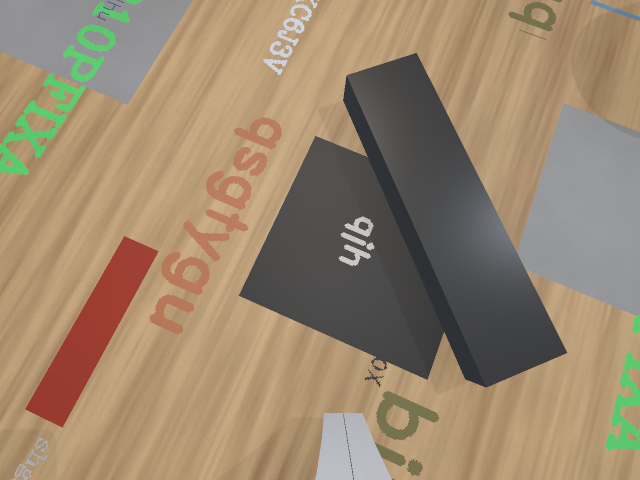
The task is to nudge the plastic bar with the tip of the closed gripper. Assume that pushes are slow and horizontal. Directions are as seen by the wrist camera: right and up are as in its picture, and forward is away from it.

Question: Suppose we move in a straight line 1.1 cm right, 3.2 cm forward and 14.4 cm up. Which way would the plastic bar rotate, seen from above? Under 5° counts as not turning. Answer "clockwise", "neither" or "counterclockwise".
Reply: clockwise
